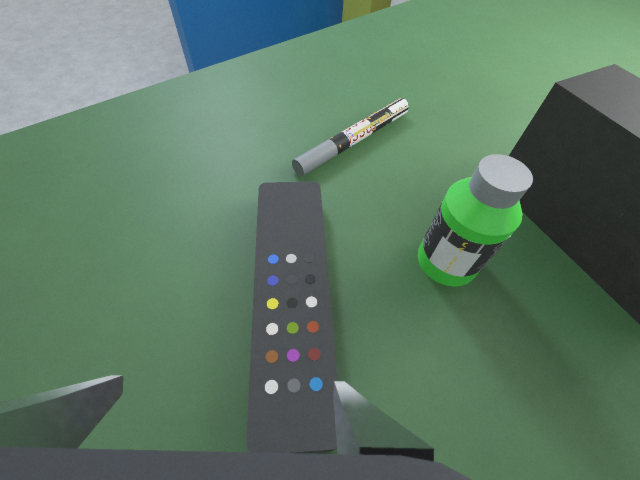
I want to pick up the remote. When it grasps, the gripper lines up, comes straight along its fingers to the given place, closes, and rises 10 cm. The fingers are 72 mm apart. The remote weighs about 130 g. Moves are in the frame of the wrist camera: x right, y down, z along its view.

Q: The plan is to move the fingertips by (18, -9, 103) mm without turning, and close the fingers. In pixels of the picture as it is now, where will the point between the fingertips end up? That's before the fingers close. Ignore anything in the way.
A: (300, 303)

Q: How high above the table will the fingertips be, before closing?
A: 10 mm

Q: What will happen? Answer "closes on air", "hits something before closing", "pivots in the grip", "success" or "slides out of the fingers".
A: success
